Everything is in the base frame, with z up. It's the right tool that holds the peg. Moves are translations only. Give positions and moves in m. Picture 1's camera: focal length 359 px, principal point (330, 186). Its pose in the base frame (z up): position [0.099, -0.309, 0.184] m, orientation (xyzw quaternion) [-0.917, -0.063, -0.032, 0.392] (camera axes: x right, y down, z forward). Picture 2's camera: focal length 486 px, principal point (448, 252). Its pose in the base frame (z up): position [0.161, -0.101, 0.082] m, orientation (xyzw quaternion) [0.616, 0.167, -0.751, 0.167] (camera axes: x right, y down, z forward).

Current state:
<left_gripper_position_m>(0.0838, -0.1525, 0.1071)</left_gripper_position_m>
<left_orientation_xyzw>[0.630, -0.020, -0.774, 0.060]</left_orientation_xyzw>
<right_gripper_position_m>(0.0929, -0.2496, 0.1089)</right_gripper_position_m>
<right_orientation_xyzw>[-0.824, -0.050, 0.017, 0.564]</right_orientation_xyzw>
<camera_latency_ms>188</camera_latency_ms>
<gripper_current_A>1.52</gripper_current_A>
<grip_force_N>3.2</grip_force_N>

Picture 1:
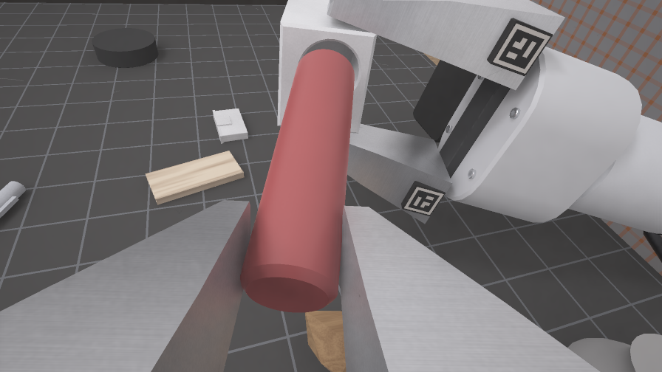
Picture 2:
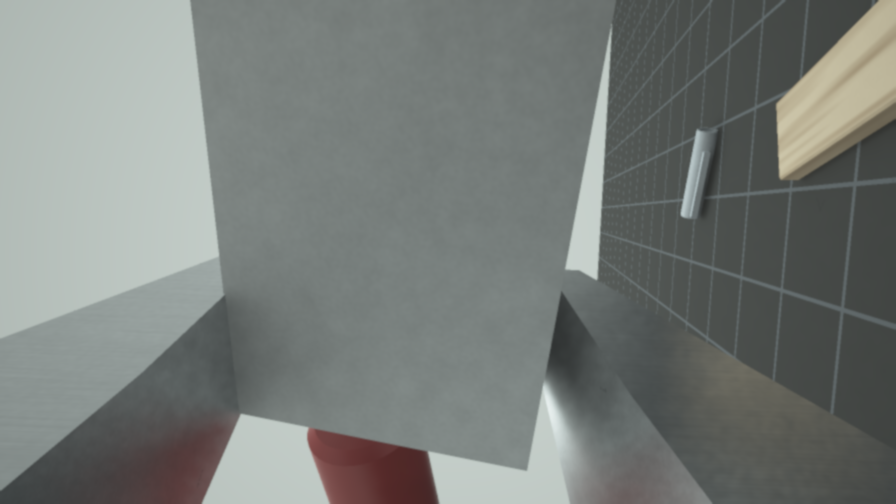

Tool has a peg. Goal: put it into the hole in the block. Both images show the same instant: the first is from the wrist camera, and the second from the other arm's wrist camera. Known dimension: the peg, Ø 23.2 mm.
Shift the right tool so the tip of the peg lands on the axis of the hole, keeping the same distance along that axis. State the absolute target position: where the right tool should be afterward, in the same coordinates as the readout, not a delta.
(0.0950, -0.2498, 0.1054)
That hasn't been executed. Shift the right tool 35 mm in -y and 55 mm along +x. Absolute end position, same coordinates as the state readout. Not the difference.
(0.1479, -0.2846, 0.1089)
